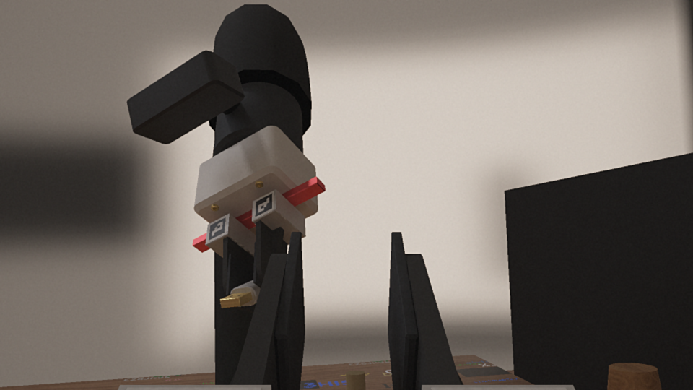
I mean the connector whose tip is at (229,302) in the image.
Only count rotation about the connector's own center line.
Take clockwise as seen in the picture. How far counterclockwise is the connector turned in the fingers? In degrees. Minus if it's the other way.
-14.9
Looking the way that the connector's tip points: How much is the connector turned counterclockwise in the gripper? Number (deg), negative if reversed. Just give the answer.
14.9
